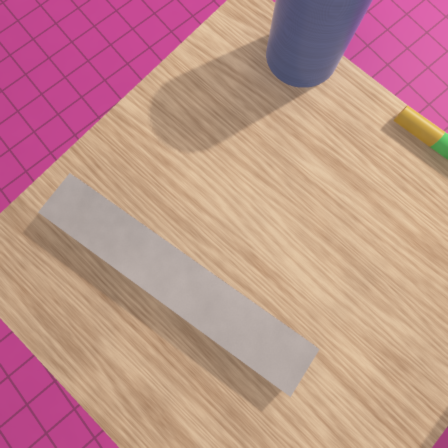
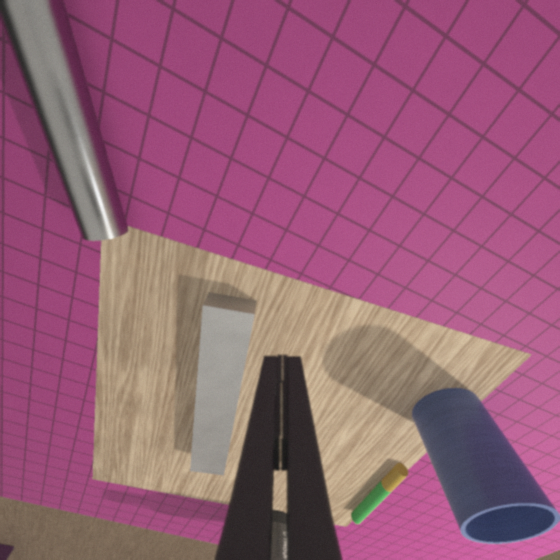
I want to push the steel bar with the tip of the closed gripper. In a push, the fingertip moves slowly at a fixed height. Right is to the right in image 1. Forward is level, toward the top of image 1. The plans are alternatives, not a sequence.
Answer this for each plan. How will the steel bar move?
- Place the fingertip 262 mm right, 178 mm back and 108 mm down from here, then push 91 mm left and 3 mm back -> It slides, and turns clockwise by about 15° (seen from above).
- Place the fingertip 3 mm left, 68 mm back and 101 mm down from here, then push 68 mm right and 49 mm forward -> It slides, and turns clockwise by about 25° (seen from above).
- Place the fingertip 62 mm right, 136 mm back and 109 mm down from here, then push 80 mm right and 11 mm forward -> It slides along with almost no turn.
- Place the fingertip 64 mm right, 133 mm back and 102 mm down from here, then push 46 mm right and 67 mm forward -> It slides, and turns clockwise by about 30° (seen from above).
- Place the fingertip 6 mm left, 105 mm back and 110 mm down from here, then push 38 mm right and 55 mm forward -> It slides, and turns clockwise by about 15° (seen from above).
